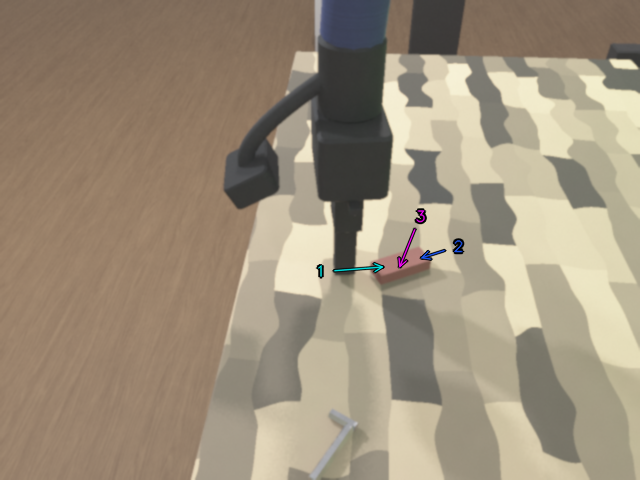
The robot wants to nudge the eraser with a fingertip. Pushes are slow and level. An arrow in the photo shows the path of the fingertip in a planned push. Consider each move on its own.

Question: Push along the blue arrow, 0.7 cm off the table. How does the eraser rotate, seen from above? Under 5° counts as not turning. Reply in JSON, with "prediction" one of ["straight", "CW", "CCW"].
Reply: {"prediction": "straight"}

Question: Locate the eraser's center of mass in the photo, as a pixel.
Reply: (400, 265)

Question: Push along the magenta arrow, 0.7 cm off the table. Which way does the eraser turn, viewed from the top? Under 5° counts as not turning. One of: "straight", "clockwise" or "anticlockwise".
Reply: clockwise
